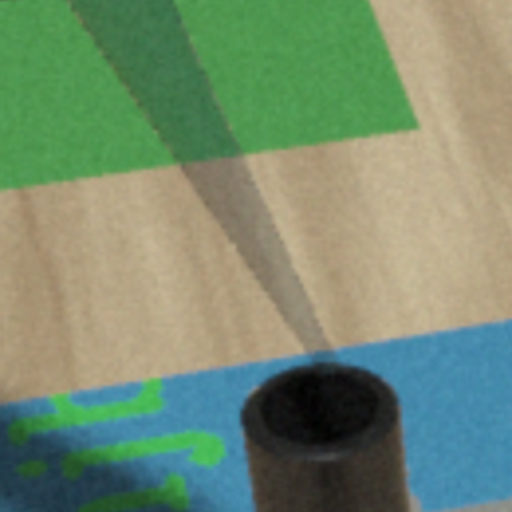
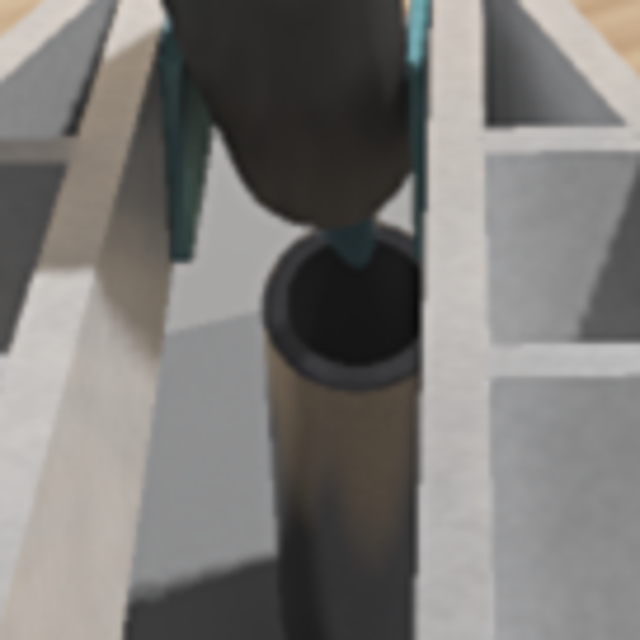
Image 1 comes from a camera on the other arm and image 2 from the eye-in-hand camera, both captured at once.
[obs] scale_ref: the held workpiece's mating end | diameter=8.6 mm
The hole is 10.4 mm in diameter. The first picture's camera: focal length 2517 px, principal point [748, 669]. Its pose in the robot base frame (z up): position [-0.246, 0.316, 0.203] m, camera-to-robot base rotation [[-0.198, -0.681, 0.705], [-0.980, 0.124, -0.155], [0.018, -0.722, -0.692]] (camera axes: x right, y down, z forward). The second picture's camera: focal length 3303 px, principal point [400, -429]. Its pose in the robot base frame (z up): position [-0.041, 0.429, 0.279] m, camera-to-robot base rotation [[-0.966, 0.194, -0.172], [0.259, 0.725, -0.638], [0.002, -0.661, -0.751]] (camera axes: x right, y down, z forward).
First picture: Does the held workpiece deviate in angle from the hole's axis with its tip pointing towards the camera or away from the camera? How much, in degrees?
towards, 8 deg
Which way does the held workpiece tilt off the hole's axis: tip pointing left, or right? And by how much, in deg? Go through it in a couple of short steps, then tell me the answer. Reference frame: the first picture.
Tip at [329, 368]
30 mm back along its center line: [159, 67]
If it were straight, that would be at [292, 57]
The difference has a component of 134.0 px left
At about 13.03 px/mm, that's 134.0 / 13.03 = 10.3 mm
Its upper end leans asin(10.3 / 30) = 20° that way, so its tip points right
Final answer: right, 20 deg
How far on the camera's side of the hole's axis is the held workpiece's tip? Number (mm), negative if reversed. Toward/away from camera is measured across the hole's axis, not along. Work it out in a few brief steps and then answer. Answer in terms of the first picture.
The first picture: tip at [329, 368], hole at [320, 407]
The second picture: tip at [358, 254], hole at [358, 301]
Let g be the gap along the axis, d the offset away from the first picture's camera, and s the offset to the right in the first picture
s ≈ 1.2 mm
In the first picture it looks 3.2 mm out along the axis: 0.79 g + 0.61 d = 3.2
In the second picture it looks 0.1 mm across the axis (right is positive): -0.97 d - 0.23 s = 0.1
Solving: g = 4.3 mm, d = -0.4 mm
Final answer: +0.4
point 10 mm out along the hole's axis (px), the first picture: [308, 313]
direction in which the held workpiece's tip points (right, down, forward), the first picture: [0.34, 0.71, 0.61]
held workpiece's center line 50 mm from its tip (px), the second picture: [321, 122]
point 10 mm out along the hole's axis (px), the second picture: [357, 229]
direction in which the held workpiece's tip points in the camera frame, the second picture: [0.03, 0.34, 0.94]
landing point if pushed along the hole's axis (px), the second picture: [359, 285]
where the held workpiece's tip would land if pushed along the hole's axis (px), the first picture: [334, 408]
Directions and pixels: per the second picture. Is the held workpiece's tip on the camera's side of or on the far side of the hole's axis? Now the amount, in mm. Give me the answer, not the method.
far side, 1.3 mm
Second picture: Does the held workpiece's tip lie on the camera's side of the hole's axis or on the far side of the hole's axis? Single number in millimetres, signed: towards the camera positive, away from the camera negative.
-1.3
